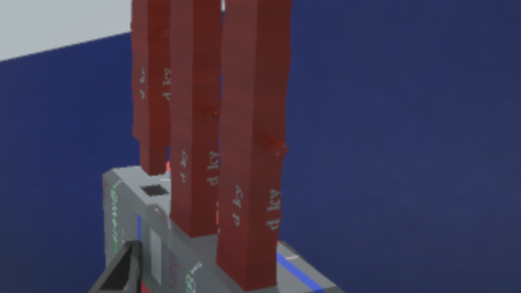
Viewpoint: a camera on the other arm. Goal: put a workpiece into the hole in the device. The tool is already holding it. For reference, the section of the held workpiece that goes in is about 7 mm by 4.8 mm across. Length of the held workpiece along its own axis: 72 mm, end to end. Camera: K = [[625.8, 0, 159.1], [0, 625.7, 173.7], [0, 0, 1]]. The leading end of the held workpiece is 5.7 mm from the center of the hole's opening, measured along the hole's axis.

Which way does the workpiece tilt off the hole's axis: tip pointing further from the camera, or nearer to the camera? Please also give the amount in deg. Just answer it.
0 degrees
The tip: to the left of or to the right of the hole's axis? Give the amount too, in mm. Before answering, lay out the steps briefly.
Tip at (153, 172), hole at (154, 190)
Gap along the axis ≈ 5.7 mm
Pushed straight in, it lands at (153, 192)
Its miss has a component of 1.5 px to the left
Scale that way ≈ 3.76 px/mm
Offset = 1.5 / 3.76 = 0.4 mm
Final answer: 0.4 mm left
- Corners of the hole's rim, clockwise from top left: (140, 187), (159, 184), (169, 193), (150, 196)
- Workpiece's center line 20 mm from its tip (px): (152, 96)
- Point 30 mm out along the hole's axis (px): (153, 78)
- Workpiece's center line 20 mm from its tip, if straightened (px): (152, 96)
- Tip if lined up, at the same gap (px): (154, 170)
